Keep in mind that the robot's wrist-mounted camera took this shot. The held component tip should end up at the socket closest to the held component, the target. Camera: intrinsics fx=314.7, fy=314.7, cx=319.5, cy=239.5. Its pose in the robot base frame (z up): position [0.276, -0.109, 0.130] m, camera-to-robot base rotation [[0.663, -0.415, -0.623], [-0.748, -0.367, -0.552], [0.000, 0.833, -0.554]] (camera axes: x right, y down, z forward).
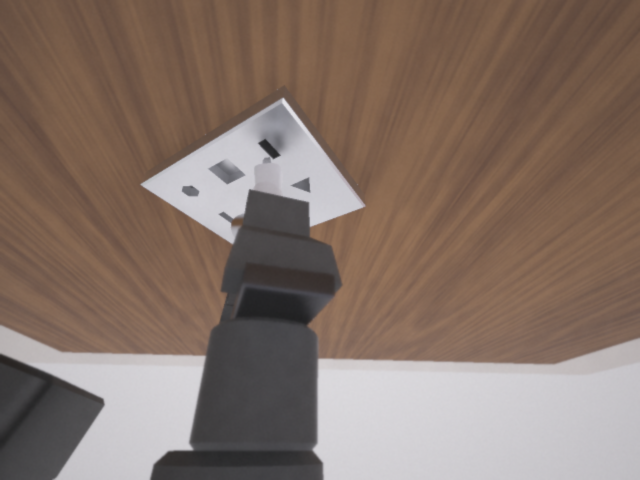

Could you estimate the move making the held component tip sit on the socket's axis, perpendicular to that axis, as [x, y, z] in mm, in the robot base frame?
[3.7, 2.5, 0.0]
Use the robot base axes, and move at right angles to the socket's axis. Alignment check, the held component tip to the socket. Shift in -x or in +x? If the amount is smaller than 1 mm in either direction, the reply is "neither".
+x
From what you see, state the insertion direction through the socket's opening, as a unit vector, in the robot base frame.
[0.00, 0.00, -1.00]
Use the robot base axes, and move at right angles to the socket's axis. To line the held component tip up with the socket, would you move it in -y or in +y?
+y
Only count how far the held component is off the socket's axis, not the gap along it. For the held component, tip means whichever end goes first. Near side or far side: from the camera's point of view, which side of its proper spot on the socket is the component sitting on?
Far side
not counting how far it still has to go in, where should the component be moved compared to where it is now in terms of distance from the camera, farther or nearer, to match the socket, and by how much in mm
nearer, 4.4 mm
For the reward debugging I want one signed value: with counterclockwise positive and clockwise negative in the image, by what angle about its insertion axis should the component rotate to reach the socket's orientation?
29°
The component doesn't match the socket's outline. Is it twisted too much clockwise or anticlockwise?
clockwise
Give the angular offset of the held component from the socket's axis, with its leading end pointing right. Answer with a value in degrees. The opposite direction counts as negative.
-5
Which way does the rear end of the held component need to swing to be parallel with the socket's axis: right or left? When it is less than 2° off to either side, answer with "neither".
Left
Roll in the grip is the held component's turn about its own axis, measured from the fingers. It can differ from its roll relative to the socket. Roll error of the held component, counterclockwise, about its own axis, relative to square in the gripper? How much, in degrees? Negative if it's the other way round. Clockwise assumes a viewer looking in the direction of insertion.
22
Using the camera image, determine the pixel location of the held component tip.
(268, 162)
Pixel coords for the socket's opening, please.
(269, 149)
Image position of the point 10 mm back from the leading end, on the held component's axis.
(268, 178)
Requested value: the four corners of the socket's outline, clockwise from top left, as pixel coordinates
(258, 143), (265, 139), (280, 155), (273, 159)
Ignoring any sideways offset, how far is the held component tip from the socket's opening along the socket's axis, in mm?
4.3 mm
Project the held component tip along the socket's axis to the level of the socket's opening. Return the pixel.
(269, 156)
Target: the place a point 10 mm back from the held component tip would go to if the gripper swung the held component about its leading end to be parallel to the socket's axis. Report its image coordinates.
(266, 177)
